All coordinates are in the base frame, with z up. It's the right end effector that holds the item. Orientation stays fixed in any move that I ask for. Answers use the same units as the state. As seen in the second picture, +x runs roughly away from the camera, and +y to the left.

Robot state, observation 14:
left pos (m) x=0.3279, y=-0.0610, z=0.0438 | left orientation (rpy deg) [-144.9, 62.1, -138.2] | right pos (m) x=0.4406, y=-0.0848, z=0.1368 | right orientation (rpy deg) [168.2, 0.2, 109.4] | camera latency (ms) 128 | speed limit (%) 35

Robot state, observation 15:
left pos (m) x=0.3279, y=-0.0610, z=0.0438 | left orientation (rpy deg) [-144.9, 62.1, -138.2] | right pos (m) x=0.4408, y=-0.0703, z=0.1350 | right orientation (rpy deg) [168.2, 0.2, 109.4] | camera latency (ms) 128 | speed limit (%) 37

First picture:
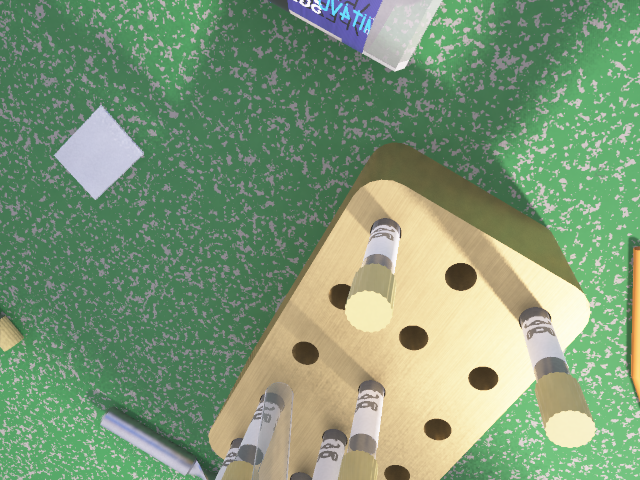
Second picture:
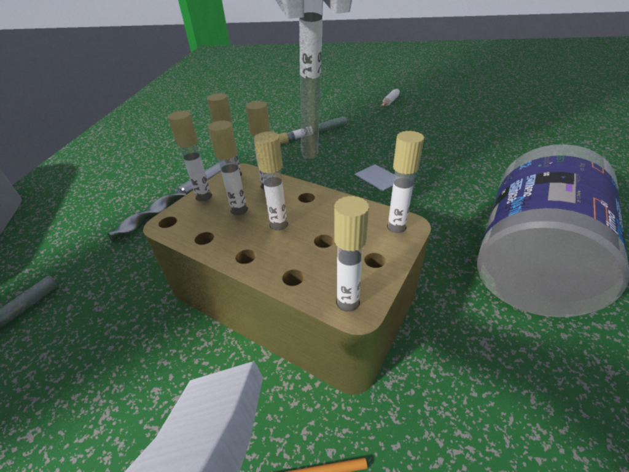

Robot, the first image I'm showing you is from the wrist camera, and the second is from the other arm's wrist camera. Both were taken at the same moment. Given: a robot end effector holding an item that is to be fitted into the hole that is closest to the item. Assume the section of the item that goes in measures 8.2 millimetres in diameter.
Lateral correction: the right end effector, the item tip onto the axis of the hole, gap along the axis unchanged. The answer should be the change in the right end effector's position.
x=-0.0021, y=0.0029, z=0.0000
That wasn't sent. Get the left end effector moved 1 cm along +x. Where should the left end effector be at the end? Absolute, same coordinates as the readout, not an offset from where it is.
x=0.3379, y=-0.0610, z=0.0438
